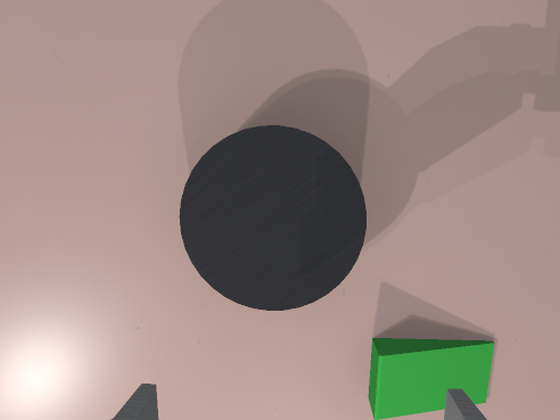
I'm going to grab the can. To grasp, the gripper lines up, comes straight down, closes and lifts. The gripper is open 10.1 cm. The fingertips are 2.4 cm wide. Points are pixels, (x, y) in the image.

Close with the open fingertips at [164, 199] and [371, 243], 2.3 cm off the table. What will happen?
It's held firmly, and lifts cleanly.
